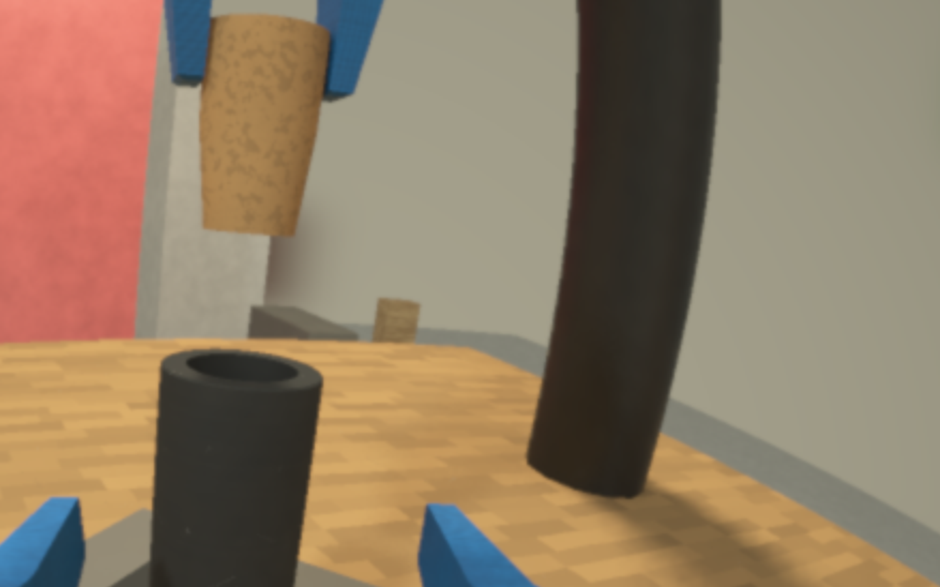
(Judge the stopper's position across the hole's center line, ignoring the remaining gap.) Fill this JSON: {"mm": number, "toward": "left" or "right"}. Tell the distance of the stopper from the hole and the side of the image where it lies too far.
{"mm": 1, "toward": "left"}
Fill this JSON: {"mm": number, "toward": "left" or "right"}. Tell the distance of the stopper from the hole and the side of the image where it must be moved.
{"mm": 1, "toward": "right"}
